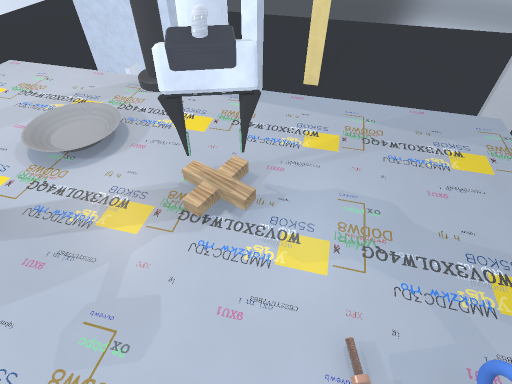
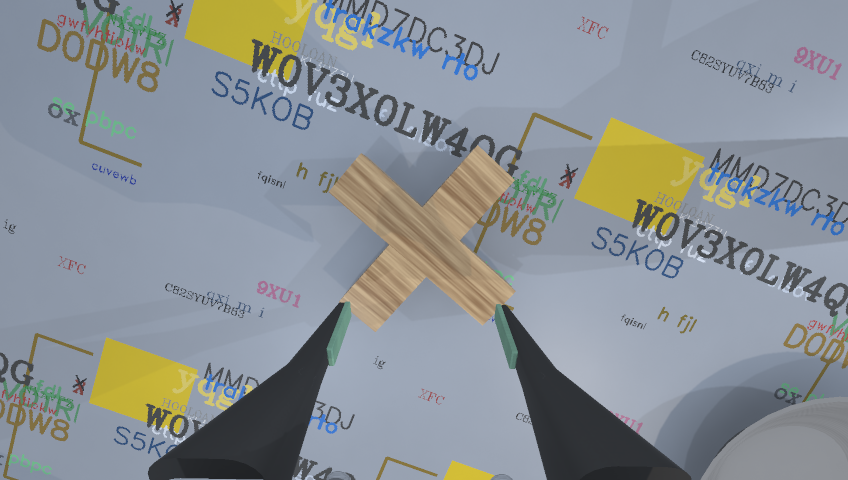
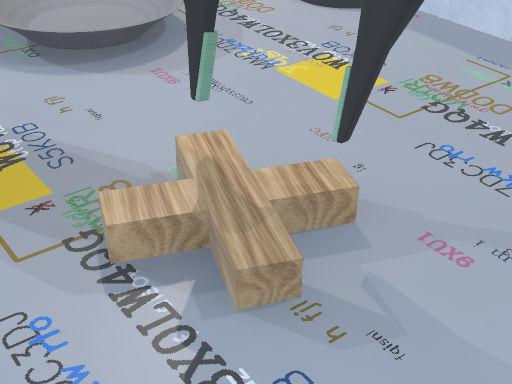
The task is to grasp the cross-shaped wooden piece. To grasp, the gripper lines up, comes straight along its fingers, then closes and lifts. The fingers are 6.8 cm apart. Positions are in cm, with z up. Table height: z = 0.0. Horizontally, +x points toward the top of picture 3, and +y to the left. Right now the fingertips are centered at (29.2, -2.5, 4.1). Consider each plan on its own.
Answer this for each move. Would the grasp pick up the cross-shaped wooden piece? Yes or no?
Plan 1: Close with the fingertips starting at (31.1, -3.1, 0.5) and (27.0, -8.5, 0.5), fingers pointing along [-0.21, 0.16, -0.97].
No
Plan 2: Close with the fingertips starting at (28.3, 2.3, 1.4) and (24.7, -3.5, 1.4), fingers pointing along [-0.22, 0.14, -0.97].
Yes
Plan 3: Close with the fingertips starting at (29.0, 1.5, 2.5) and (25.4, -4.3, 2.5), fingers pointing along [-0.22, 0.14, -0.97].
No
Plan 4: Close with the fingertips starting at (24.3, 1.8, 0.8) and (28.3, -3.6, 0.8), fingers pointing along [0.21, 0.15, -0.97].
No
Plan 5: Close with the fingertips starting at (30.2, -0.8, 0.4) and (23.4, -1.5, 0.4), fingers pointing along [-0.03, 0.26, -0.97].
No
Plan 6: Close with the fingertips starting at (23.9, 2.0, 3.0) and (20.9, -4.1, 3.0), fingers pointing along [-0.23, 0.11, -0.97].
No
